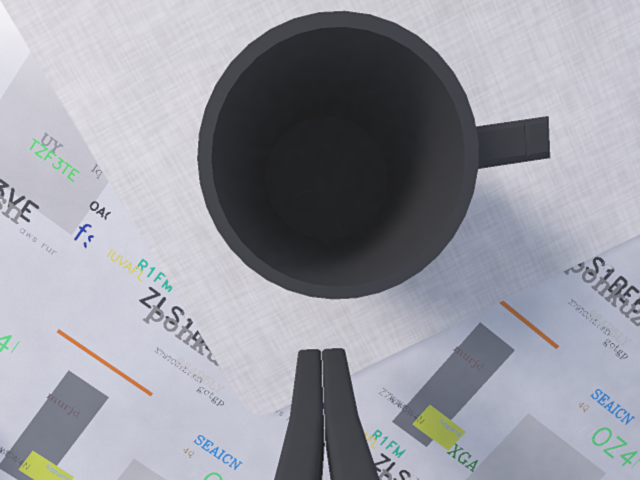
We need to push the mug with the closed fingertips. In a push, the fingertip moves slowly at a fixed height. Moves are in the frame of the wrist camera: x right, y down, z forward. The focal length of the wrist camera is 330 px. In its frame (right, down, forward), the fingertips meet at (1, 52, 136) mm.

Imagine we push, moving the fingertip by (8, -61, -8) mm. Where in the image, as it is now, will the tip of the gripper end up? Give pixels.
(342, 218)

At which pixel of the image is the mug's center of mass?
(345, 173)

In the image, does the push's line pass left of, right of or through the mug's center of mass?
Through it

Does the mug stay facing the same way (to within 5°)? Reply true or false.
true

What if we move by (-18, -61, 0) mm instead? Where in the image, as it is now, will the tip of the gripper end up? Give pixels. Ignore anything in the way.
(278, 219)

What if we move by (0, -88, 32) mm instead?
(321, 169)

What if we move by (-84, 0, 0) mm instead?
(119, 366)

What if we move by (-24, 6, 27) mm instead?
(272, 358)
